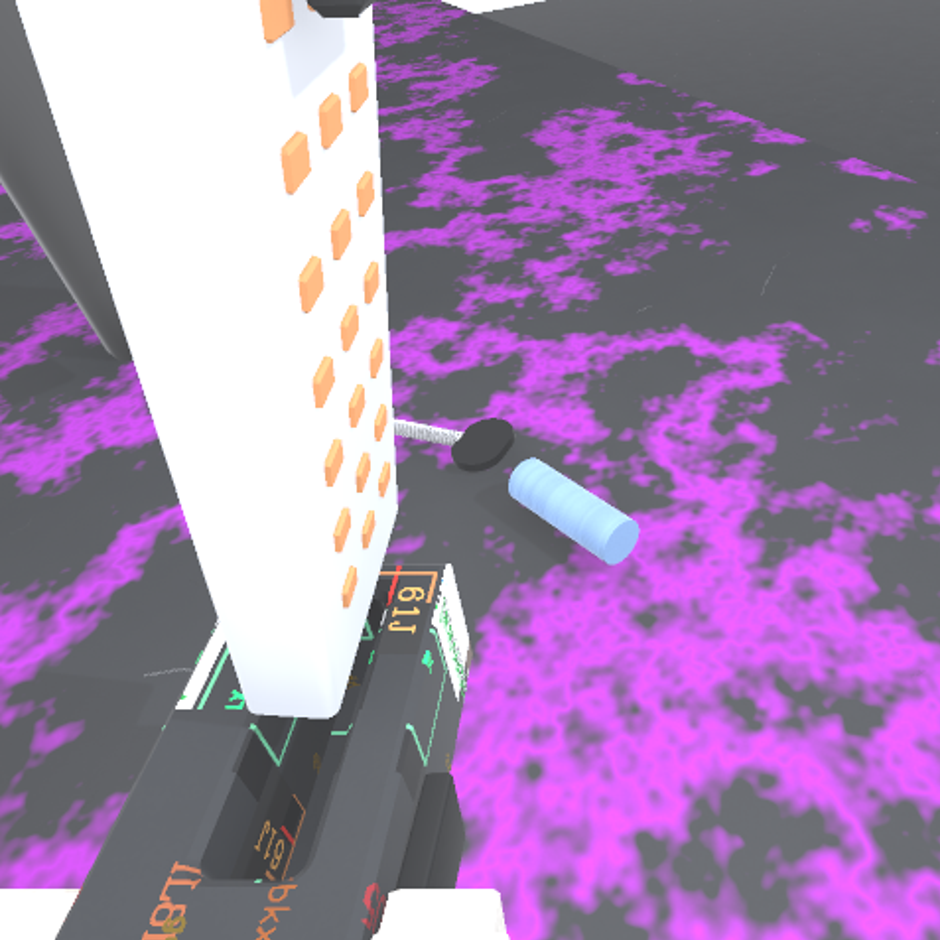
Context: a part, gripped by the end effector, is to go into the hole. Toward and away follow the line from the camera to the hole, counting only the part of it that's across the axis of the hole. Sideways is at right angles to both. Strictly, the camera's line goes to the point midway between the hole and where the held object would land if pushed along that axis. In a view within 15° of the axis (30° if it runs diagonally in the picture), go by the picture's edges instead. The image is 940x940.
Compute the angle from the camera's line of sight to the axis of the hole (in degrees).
37.4°

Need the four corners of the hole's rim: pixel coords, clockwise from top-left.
(305, 594), (386, 594), (299, 875), (188, 875)

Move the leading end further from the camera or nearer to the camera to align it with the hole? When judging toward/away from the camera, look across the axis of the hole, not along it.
Nearer

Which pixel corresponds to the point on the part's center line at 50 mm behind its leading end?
(293, 341)

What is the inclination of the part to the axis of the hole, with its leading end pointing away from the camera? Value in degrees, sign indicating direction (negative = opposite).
6.5

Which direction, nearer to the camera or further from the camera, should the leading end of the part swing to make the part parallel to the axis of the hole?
Nearer

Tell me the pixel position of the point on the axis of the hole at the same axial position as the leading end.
(295, 699)

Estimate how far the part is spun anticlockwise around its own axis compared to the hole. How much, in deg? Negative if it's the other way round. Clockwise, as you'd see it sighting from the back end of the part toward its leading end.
1.3

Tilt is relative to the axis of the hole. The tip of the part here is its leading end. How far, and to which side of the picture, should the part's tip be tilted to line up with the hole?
7.5° to the right

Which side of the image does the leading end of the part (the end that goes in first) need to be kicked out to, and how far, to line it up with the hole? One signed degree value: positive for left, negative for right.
-7.5°

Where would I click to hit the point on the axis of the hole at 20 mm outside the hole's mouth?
(259, 633)

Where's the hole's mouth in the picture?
(302, 713)

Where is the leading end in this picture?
(332, 593)

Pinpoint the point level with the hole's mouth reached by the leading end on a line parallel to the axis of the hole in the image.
(338, 608)
